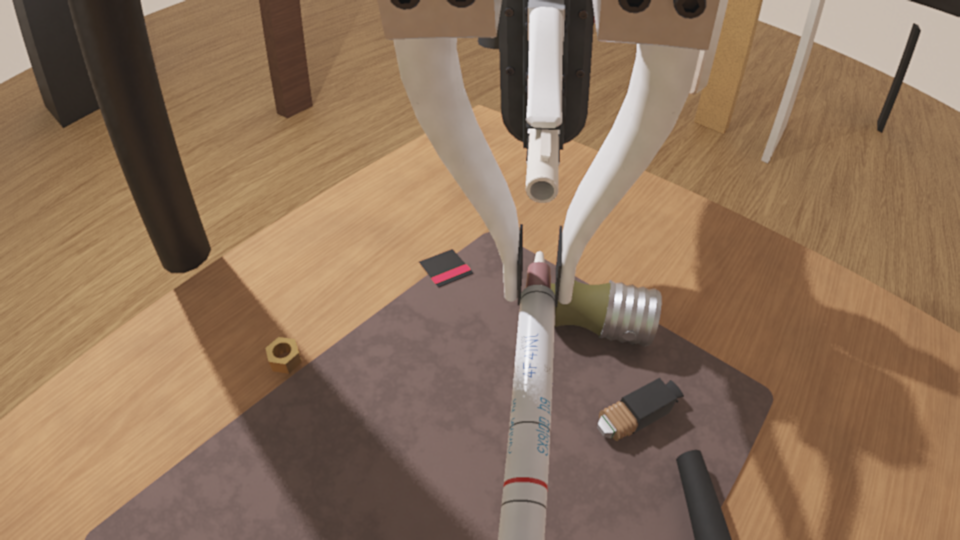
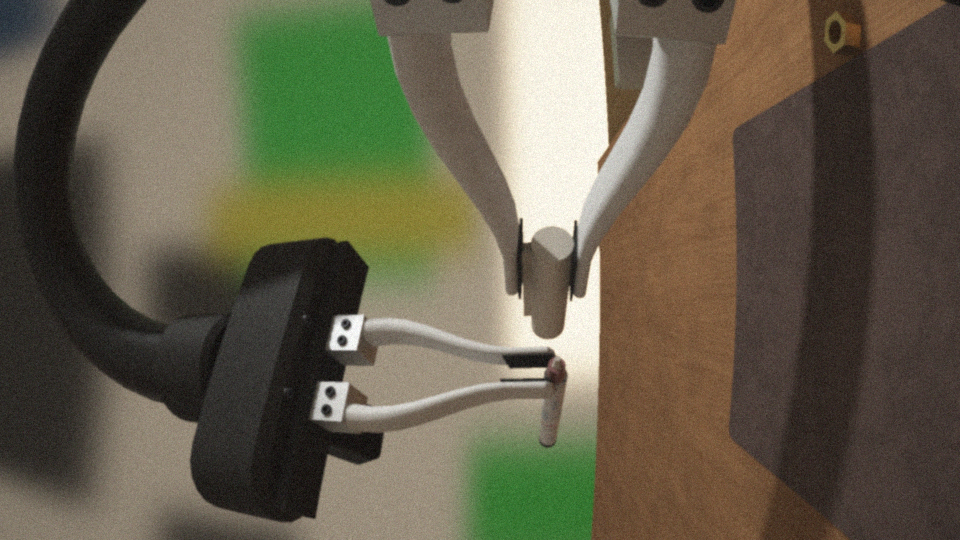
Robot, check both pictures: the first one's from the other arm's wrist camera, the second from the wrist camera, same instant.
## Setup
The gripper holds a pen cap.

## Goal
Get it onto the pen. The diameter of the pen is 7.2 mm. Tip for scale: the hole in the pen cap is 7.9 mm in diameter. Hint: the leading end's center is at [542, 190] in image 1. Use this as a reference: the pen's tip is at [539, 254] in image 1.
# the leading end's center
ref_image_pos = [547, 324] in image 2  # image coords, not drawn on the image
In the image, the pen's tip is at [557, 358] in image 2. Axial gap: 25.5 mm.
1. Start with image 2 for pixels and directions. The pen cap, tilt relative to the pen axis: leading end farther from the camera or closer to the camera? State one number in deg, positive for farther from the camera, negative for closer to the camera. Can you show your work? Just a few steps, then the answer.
Leading end at [547, 324]
30 mm back along its center line: [550, 274]
If it were straight, that would be at [550, 274]
The difference has a component of 0.0 px closer to the camera
At about 3.14 px/mm, that's 0.0 / 3.14 = 0.0 mm
Its rear end leans asin(0.0 / 30) = 0° that way
Answer: 0

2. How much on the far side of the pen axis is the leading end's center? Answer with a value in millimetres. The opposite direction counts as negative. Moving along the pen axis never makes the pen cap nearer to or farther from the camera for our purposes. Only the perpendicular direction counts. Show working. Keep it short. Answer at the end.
Image 2: leading end at [547, 324], pen at [557, 358]
Image 1: leading end at [542, 190], pen at [539, 254]
Let g be the gap along the axis, d the offset away from image 2's camera, and s the offset to the right in image 2
s ≈ -4.4 mm
In image 2 it looks 10.1 mm out along the axis: 0.4 g + 0.92 d + 0.03 s = 10.1
In image 1 it looks 20.6 mm out along the axis: 0.68 g - 0.03 d - 0.73 s = 20.6
Solving: g = 25.6 mm, d = 0.0 mm
Answer: 0.0
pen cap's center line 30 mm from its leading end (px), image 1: [543, 142]
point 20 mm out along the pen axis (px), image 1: [541, 211]
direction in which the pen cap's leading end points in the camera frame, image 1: [-0.11, 0.70, -0.70]
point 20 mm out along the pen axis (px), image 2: [560, 333]
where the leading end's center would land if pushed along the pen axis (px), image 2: [545, 357]
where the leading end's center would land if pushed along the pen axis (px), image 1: [539, 243]
